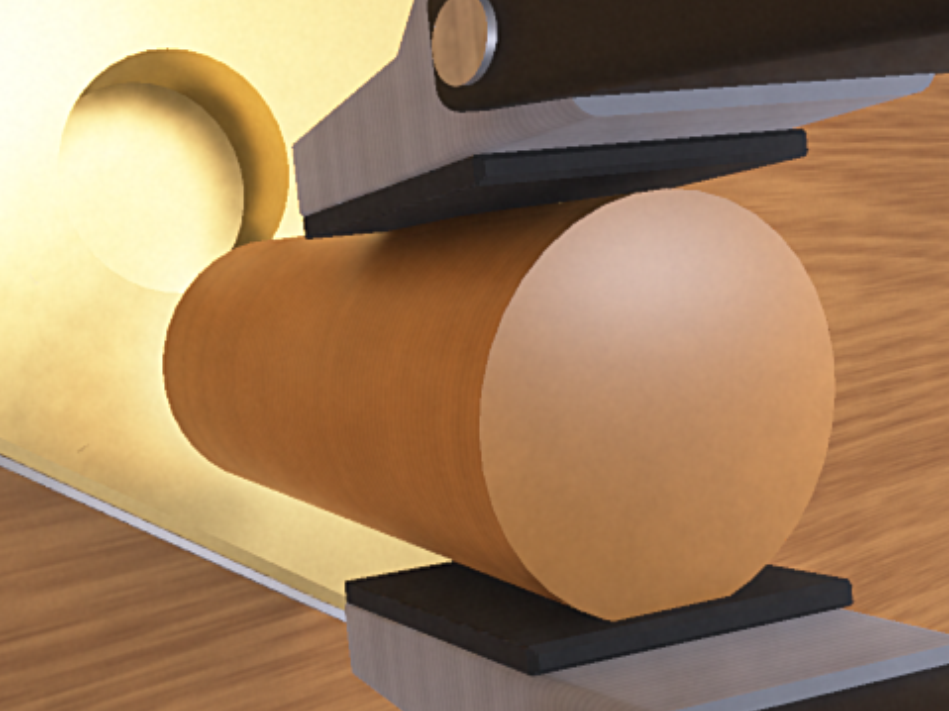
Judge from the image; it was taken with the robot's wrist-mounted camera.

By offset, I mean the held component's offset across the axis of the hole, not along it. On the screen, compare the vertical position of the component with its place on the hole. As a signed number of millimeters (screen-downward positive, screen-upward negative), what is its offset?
+22.7 mm
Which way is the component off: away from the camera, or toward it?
away
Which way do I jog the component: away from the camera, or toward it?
toward
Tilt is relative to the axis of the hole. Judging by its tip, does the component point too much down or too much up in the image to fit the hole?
up
